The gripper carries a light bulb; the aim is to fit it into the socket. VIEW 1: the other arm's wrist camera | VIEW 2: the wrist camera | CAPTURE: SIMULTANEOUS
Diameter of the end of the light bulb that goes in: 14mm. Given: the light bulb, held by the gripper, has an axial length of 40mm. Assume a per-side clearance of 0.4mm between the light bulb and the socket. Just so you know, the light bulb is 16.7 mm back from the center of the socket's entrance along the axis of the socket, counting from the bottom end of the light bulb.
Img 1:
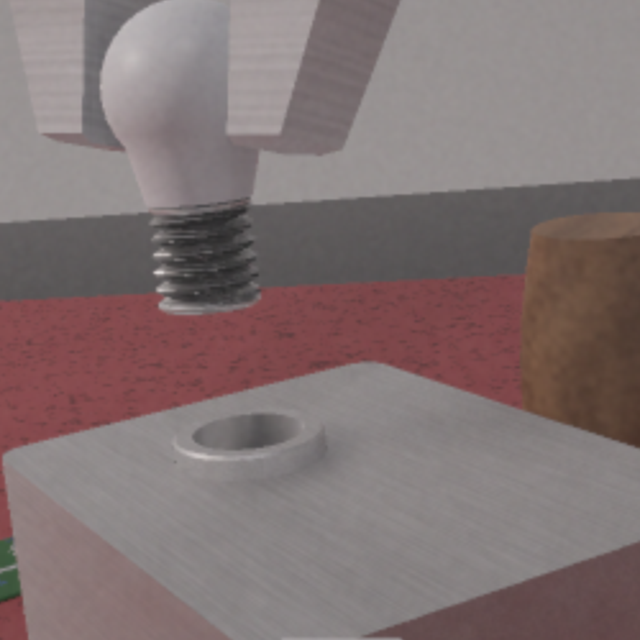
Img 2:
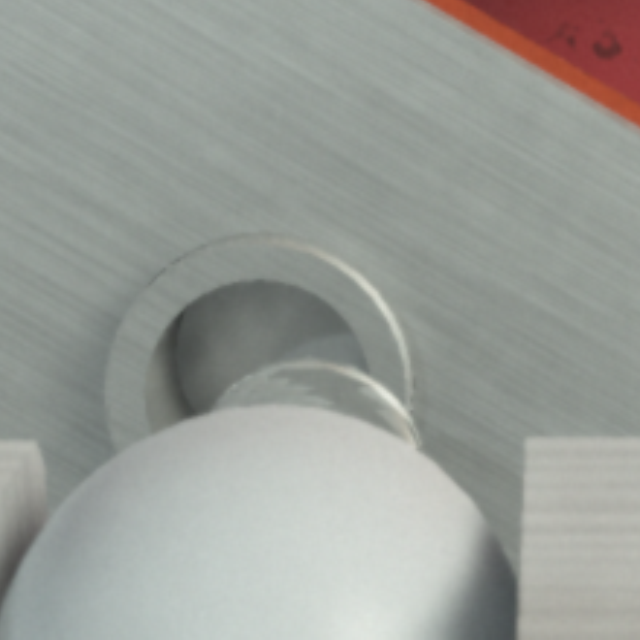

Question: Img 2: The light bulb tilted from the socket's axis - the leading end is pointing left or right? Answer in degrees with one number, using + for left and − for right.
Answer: 1
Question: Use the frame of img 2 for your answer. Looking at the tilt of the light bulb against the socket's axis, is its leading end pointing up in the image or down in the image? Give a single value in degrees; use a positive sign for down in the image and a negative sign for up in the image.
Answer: -3
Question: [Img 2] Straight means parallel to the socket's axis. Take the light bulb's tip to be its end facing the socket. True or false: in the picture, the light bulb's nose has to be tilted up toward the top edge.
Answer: False
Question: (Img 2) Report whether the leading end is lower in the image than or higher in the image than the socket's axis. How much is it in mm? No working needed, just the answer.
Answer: Lower, 1 mm
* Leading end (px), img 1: [209, 305]
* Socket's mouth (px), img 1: [248, 431]
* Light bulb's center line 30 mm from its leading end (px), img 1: [187, 76]
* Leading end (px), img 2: [307, 476]
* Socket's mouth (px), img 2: [258, 392]
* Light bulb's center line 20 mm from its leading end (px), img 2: [280, 606]
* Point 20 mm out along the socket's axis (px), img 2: [219, 469]
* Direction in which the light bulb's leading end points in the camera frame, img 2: [-0.05, -0.02, 1.00]
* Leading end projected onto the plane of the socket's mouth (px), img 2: [328, 411]
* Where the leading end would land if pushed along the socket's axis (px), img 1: [223, 425]
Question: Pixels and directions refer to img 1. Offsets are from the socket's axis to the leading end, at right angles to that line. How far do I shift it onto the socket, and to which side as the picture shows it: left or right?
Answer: 3 mm to the right
